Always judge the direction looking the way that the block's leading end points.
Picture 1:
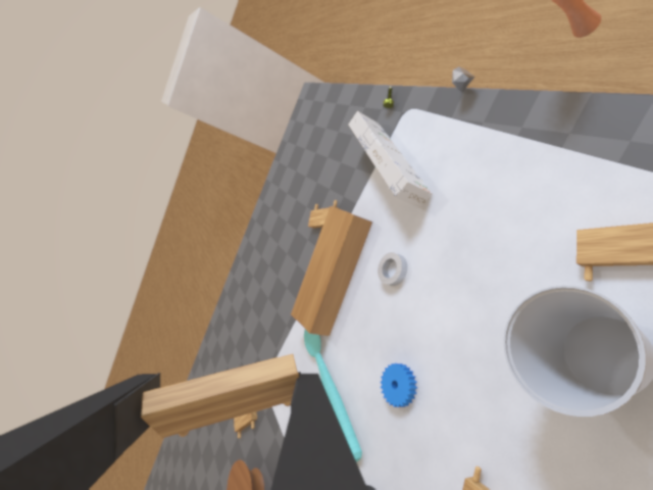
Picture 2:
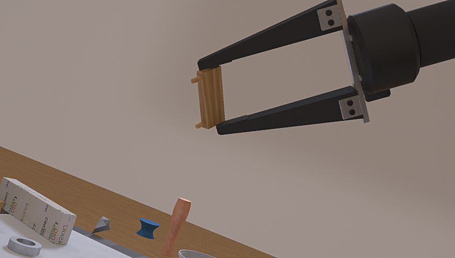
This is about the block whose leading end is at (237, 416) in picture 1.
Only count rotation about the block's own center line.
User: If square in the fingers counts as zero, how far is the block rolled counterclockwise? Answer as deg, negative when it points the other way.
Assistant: 15.9
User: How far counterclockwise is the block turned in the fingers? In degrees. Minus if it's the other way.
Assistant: 15.9
